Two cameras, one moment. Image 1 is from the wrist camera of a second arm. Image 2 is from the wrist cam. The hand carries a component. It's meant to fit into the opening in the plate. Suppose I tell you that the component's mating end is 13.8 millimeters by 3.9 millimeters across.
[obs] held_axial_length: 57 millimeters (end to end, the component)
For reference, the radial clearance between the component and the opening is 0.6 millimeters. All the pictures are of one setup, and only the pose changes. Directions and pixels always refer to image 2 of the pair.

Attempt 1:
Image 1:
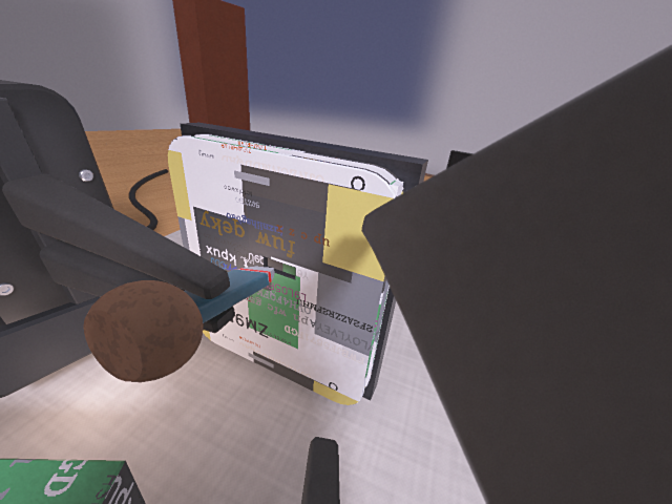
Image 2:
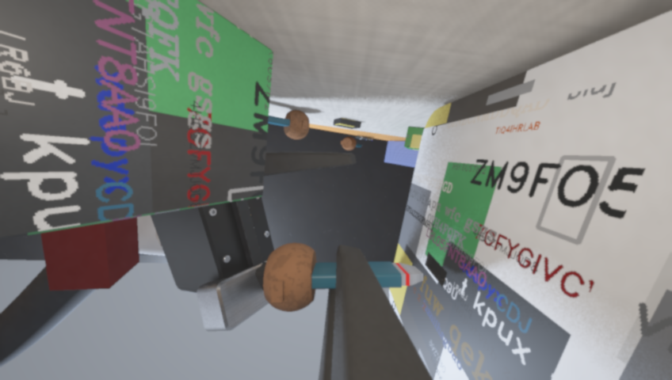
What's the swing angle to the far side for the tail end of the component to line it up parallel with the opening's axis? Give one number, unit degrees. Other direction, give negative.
-4
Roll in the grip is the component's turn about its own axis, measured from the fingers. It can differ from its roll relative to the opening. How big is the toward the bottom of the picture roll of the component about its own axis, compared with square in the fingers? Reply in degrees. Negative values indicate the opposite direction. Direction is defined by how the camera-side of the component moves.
-12
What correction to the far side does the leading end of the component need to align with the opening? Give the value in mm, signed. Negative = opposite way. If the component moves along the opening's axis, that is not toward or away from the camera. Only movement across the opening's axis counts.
0.7
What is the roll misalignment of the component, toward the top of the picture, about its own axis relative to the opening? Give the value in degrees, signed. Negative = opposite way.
12
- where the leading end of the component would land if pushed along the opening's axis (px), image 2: (435, 275)

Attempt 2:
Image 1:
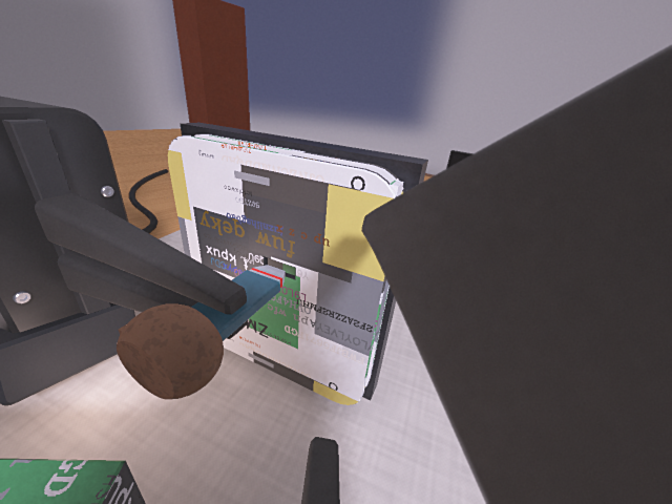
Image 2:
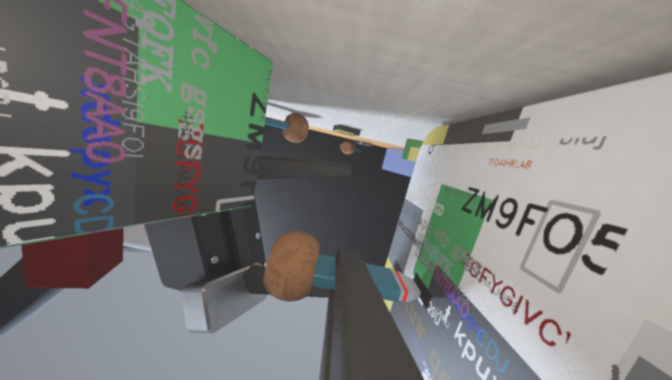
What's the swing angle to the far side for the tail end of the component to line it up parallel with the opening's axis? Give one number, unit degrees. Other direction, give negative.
0
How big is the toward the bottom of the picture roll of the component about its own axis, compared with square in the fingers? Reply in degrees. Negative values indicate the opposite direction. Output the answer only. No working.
0
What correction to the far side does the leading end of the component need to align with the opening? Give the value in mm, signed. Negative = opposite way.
0.0
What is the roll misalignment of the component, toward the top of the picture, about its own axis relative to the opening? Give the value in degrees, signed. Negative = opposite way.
0
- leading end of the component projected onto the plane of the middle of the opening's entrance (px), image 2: (420, 289)
